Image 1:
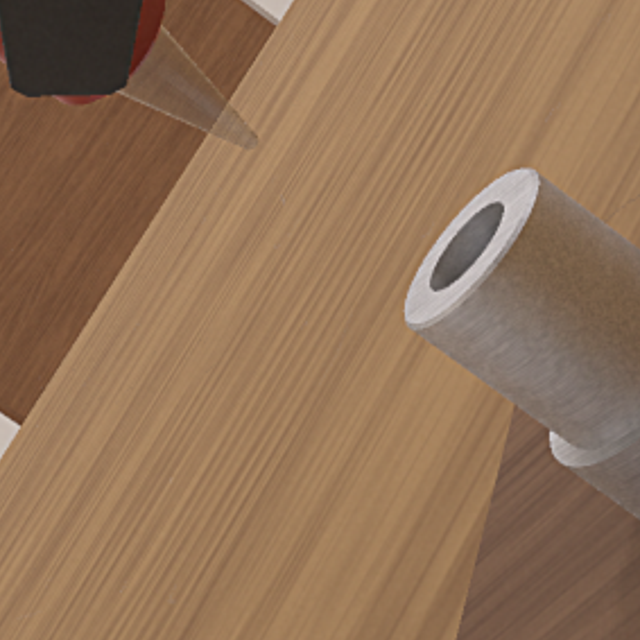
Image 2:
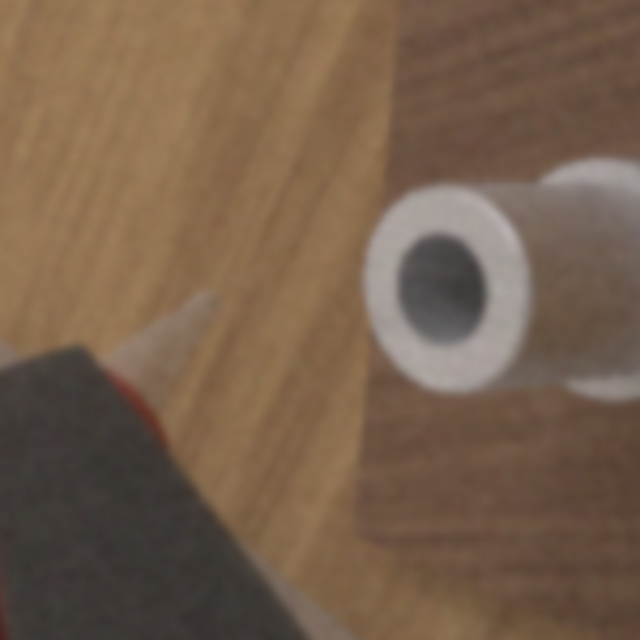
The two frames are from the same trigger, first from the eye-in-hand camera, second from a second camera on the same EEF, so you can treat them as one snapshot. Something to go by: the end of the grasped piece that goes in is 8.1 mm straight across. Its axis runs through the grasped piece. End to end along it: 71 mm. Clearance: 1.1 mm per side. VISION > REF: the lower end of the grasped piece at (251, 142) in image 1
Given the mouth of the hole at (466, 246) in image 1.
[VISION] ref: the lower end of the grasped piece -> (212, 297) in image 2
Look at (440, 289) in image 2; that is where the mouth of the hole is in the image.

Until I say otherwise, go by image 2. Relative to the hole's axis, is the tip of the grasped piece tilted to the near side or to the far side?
far side
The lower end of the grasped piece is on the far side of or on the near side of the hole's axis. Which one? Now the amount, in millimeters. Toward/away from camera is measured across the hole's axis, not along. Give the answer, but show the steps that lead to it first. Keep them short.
Image 2: tip at (212, 297), hole at (440, 289)
Image 1: tip at (251, 142), hole at (466, 246)
Let g be the gap along the axis, d the offset away from image 2's camera, and s the offset downward in image 2
s ≈ -0.5 mm
In image 2 it looks 18.4 mm out along the axis: 0.68 g + 0.74 d = 18.4
In image 1 it looks 21.9 mm out along the axis: 0.95 g + 0.12 d - 0.27 s = 21.9
Solving: g = 22.4 mm, d = 4.3 mm
=> 4.3 mm to the far side
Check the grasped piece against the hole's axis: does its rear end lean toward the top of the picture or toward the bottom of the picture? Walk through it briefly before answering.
Tip at (212, 297)
10 mm back along its center line: (157, 357)
If it were straight, that would be at (121, 303)
The difference has a component of 56.4 px toward the bottom of the picture
At about 11.87 px/mm, that's 56.4 / 11.87 = 4.8 mm
Its rear end leans asin(4.8 / 10) = 29° that way, so its tip points toward the top of the picture
=> down
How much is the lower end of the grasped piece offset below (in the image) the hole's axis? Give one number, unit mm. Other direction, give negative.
-0.5
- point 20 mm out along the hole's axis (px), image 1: (299, 123)
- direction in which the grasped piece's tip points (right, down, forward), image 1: [0.69, 0.35, 0.63]
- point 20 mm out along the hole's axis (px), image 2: (270, 300)
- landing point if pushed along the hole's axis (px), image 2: (400, 286)
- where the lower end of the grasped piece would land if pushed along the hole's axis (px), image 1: (433, 275)
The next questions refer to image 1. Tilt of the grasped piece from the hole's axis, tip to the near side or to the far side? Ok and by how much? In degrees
32 degrees to the far side
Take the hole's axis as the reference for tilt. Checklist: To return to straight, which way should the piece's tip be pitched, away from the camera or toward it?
The tip should be pitched 32° toward the camera.
